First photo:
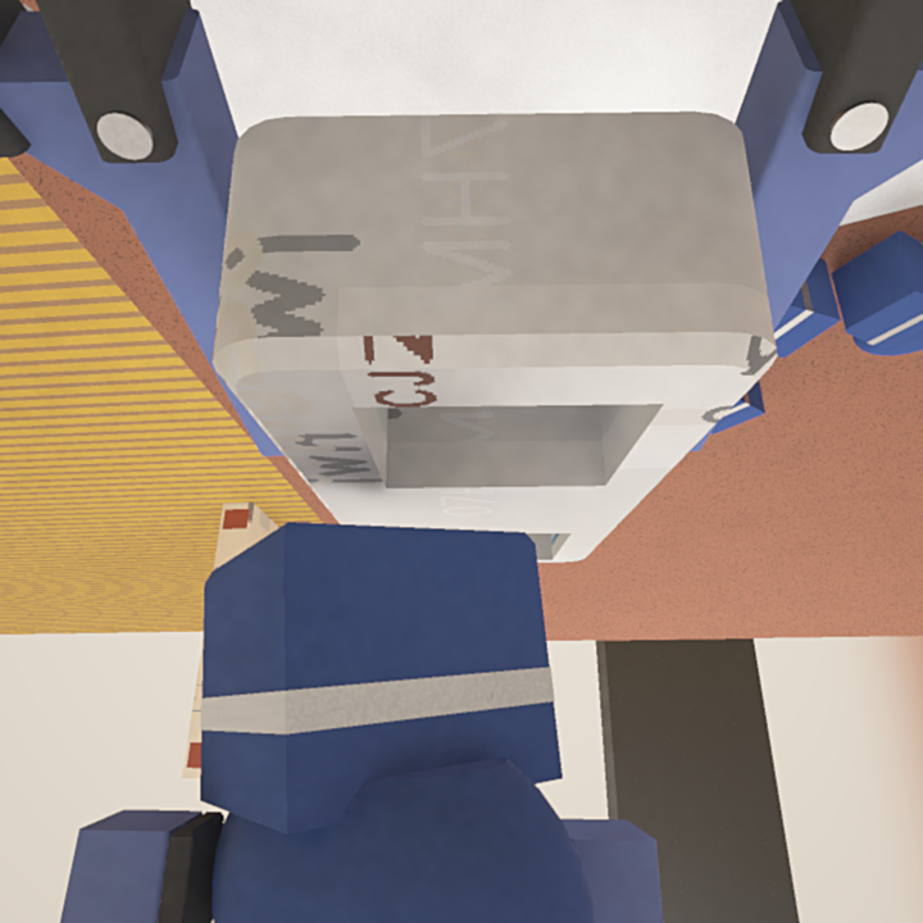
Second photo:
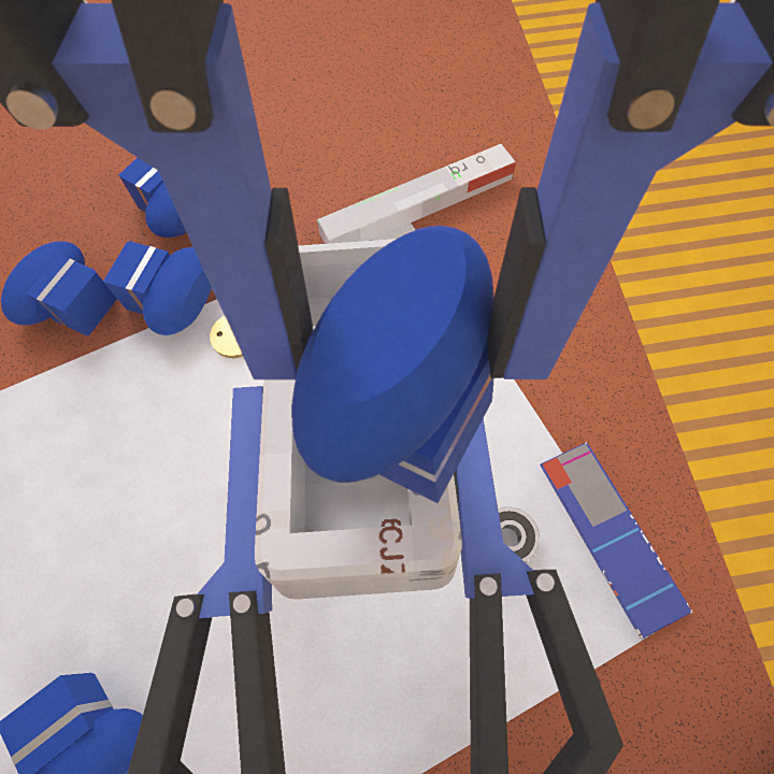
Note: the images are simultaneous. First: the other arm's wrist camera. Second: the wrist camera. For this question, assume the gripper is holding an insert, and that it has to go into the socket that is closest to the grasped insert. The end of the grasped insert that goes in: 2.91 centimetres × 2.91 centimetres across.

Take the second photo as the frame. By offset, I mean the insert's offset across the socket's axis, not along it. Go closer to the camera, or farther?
Closer.
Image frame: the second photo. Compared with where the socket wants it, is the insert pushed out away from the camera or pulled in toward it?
Pushed out
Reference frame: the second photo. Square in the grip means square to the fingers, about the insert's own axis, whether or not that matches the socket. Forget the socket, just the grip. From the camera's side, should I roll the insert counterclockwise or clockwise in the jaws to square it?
counterclockwise
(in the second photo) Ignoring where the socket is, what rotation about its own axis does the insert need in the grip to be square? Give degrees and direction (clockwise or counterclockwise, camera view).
30° counterclockwise
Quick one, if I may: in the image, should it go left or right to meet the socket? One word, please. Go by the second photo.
left
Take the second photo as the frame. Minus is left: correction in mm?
-16.8 mm
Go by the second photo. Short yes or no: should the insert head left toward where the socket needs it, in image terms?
Yes
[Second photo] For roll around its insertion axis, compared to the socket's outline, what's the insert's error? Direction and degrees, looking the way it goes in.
Clockwise 33°
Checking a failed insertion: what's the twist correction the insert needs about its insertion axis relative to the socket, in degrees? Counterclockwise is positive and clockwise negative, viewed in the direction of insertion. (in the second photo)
33°
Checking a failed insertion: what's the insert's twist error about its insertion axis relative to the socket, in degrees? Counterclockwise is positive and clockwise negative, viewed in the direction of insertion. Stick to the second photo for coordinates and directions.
-33°
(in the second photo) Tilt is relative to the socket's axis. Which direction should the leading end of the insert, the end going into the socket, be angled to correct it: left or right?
left
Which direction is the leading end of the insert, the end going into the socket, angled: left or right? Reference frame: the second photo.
right
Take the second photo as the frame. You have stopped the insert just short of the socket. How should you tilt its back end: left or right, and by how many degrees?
Right, 4°
